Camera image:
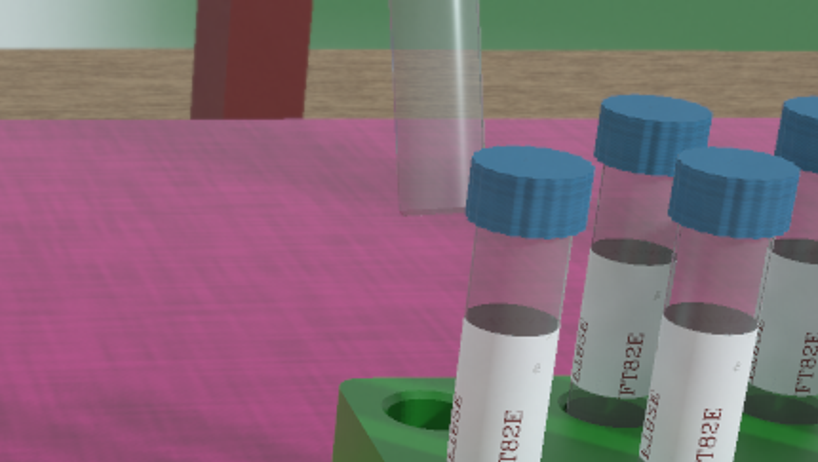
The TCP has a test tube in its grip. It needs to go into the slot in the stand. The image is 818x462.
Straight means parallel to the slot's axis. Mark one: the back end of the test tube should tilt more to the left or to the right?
right
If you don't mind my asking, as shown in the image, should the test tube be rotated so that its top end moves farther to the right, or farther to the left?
Its top end should move 9° farther to the right.
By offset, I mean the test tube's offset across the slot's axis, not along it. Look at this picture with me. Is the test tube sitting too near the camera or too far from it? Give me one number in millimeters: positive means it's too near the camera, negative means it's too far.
+2.7 mm
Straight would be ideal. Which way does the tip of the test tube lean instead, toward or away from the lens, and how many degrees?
Toward the lens, 17°
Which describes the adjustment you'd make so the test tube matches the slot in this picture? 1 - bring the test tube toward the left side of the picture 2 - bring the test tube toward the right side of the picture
2
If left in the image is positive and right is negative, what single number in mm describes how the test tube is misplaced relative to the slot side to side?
+2.3 mm
